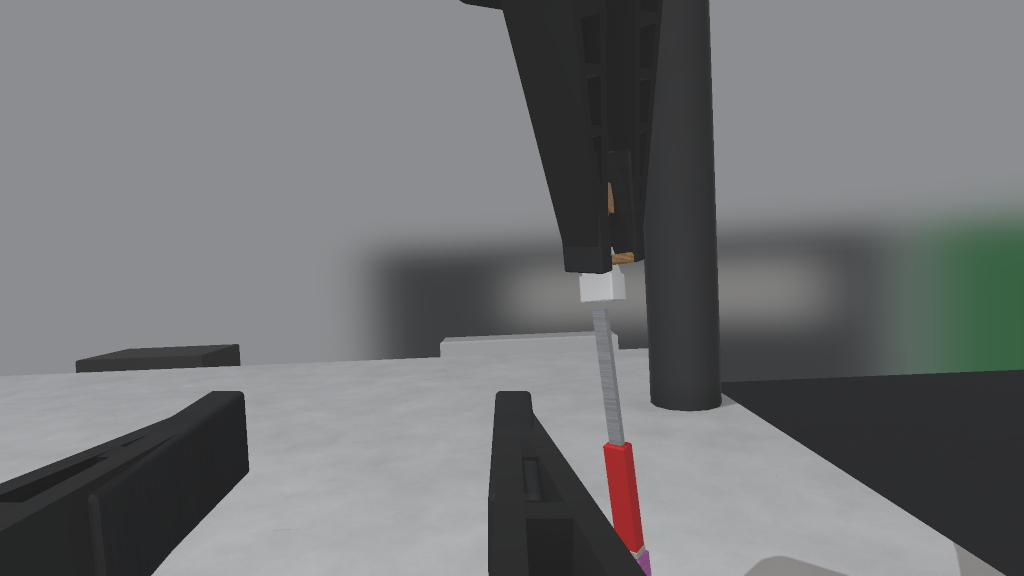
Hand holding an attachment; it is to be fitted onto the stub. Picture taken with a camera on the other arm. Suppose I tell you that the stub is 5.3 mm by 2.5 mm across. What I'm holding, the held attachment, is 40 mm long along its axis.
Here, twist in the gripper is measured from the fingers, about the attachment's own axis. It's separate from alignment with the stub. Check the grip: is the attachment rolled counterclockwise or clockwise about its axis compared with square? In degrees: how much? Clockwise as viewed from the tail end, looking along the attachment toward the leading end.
Counterclockwise, 7 degrees
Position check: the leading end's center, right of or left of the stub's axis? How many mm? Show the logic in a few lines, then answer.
Leading end at (603,301), stub at (599,308)
Gap along the axis ≈ 5.7 mm
Pushed straight on, it lands at (605,317)
Its miss has a component of 4.4 px right
Scale that way ≈ 2.88 px/mm
Offset = 4.4 / 2.88 = 1.5 mm
Answer: Right, 1.5 mm
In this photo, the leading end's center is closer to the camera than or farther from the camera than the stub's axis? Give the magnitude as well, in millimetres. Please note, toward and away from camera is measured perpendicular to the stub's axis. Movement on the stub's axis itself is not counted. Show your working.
Leading end at (603,301), stub at (599,308)
Gap along the axis ≈ 5.7 mm
Pushed straight on, it lands at (605,317)
Its miss has a component of 9.8 px closer to the camera
Scale that way ≈ 0.66 px/mm
Offset = 9.8 / 0.66 = 14.8 mm
Answer: Closer, 14.8 mm
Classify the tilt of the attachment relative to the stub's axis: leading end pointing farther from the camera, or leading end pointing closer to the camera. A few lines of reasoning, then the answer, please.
Leading end at (603,301)
10 mm back along its center line: (601,271)
If it were straight, that would be at (599,272)
The difference has a component of 1.2 px farther from the camera
At about 0.48 px/mm, that's 1.2 / 0.48 = 2.5 mm
Its tail end leans asin(2.5 / 10) = 14° that way, so its leading end points closer to the camera
Answer: Closer
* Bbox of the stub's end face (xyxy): [591, 307, 607, 309]
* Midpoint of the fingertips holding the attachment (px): (605,265)
